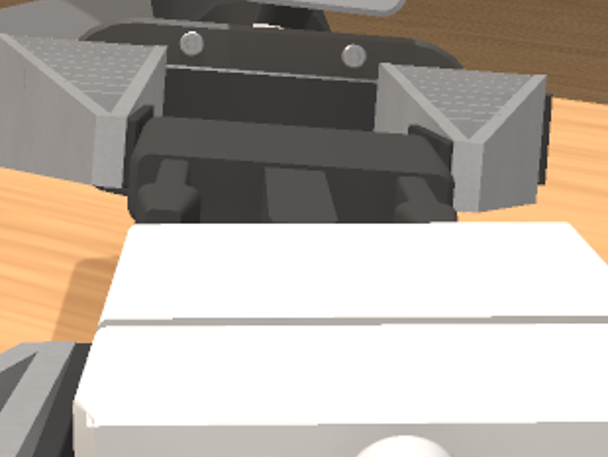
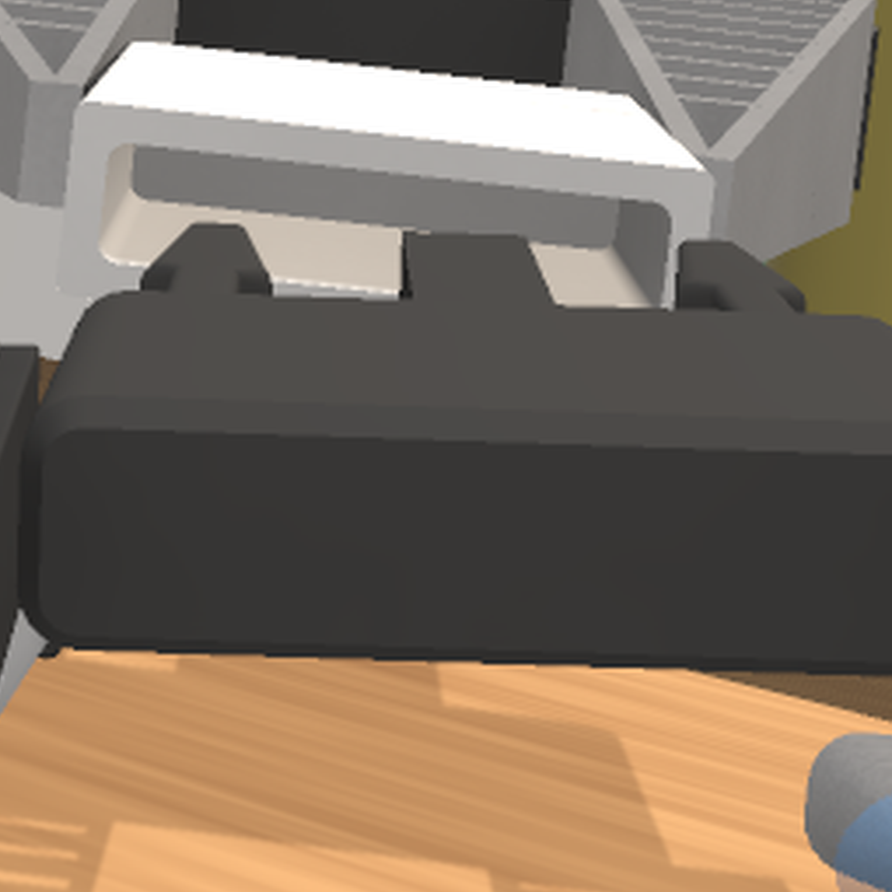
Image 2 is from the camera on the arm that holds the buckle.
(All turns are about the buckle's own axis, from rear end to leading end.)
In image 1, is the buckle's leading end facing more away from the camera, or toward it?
Toward
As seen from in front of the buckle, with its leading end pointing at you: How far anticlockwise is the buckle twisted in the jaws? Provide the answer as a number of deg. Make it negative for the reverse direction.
0
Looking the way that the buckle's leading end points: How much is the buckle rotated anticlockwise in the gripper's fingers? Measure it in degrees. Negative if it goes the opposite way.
0
